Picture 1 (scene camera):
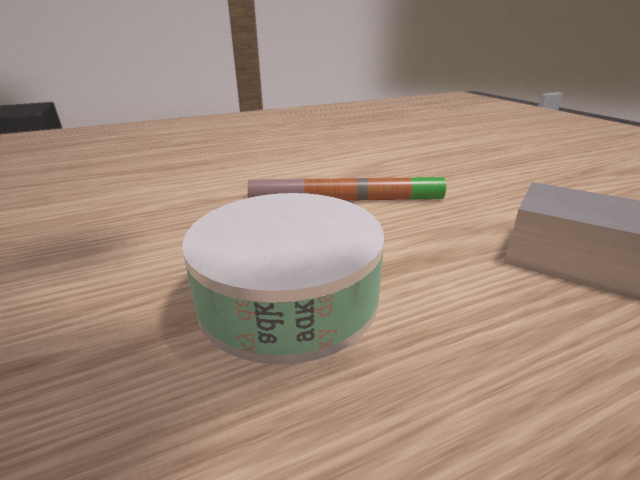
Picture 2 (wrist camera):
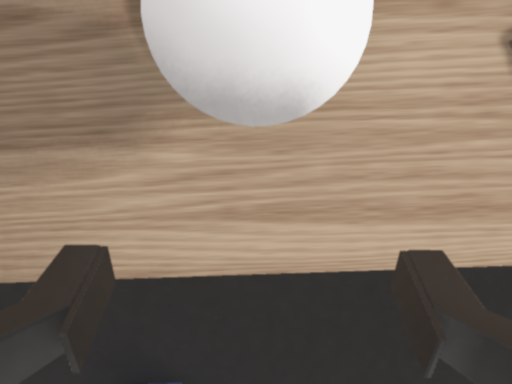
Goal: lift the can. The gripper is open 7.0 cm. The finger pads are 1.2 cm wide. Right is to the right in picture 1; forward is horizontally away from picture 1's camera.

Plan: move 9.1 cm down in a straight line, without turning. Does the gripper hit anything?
No
